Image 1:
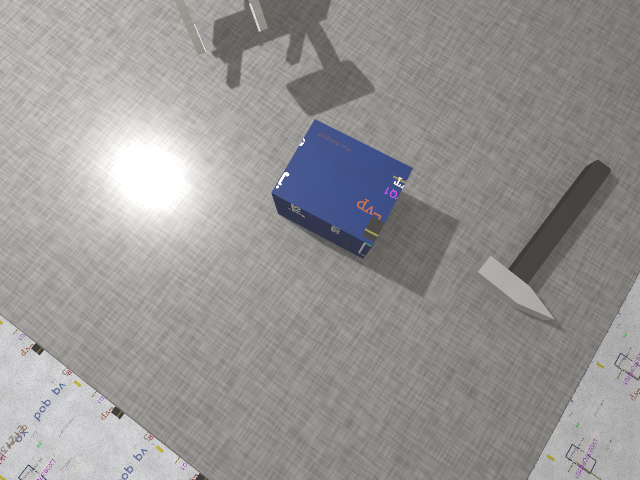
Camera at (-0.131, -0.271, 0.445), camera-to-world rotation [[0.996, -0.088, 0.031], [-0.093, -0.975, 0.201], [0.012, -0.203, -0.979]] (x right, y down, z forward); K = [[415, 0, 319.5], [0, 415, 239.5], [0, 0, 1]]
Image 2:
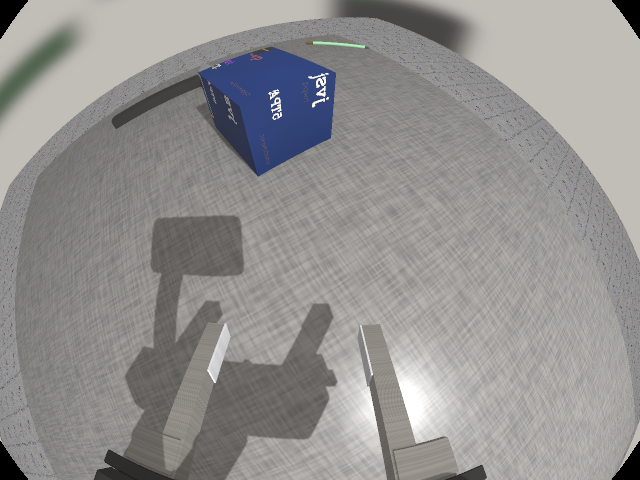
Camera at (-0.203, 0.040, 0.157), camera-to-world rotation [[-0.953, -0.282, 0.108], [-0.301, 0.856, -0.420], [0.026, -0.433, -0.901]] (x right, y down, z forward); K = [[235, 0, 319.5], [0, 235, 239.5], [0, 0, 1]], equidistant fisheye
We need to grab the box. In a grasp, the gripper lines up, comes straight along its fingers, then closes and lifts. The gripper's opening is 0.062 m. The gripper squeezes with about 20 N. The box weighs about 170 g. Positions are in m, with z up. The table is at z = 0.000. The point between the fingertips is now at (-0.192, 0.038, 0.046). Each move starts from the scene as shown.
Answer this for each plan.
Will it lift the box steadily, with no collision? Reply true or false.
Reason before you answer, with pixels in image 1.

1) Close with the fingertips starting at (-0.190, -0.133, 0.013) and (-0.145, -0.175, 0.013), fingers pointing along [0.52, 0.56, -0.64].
Open fingertips: (248, 200) and (293, 235)
Their height above the table: 0.013 m
Way in: clear.
Between the pads: nothing. They close 0.010 m short of it.
Answer: false

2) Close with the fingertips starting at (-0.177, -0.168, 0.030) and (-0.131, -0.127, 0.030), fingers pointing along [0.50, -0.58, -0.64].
Open fingertips: (260, 227) and (302, 186)
Their height above the table: 0.030 m
Way in: a finger hits the box at (296, 161).
Answer: false
